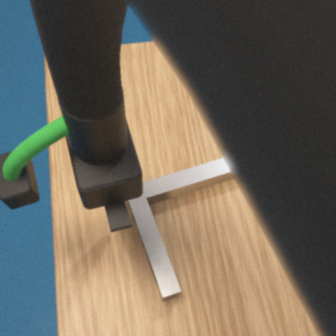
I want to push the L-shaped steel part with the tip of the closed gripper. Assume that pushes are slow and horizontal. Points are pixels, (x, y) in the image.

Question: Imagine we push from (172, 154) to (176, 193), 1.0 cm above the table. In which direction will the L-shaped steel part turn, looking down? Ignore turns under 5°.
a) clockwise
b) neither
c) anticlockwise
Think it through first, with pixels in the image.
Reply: In the image, it goes mostly down.
The center of mass is at (177, 206).
The push's line passes through the center of mass.
Pushing down, through the center of mass, slides it with almost no turn.
Answer: b
